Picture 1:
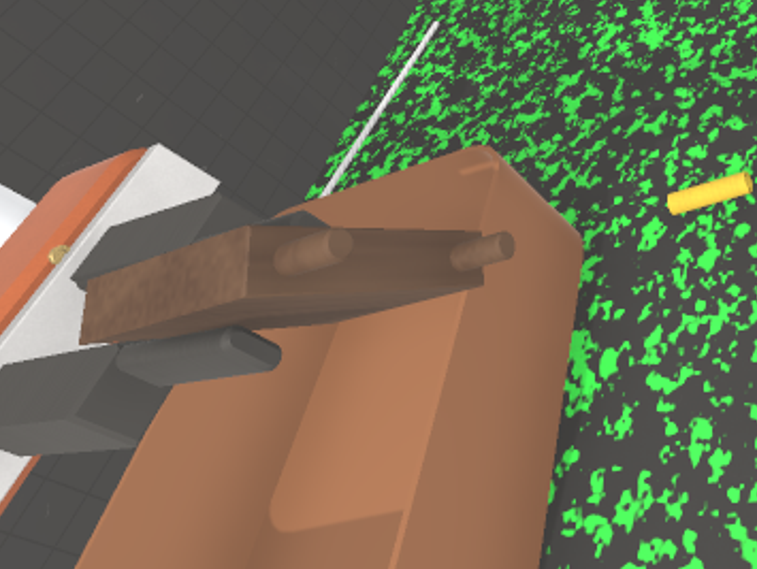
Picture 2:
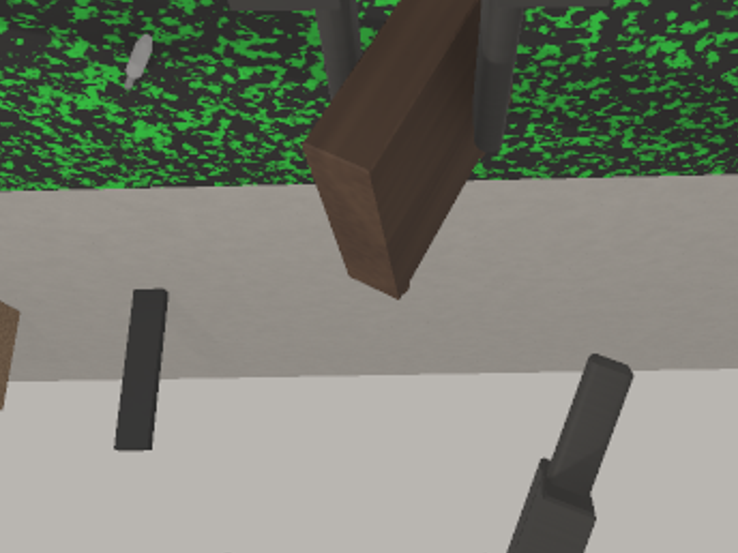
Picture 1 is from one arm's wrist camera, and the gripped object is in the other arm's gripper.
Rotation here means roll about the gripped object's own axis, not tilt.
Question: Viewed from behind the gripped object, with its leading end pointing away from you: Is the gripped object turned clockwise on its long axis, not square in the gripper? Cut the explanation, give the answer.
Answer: Yes
